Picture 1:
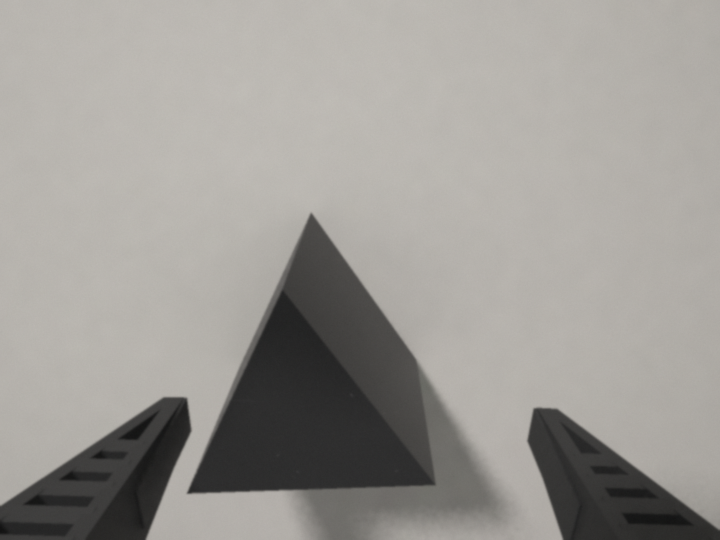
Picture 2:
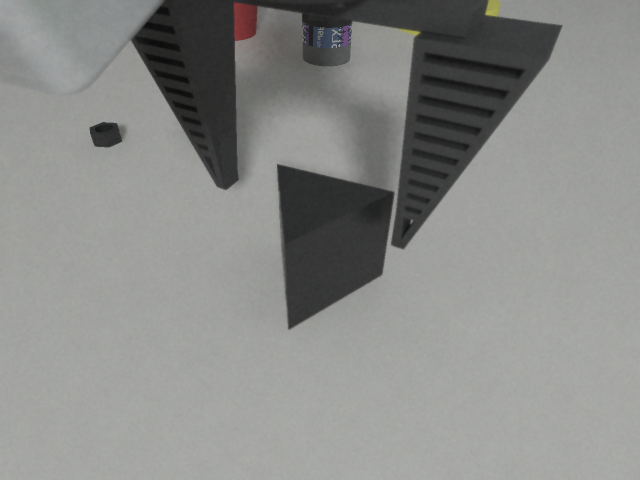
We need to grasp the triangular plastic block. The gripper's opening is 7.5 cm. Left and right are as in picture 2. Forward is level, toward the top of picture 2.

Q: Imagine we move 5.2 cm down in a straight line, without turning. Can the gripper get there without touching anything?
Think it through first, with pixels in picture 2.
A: Path of the gripper's tip: [308, 209] to [308, 297]
Height above the table: 2.6 cm to -2.6 cm
After 2.7 cm, a finger hits the table at [232, 237].
Answer: No
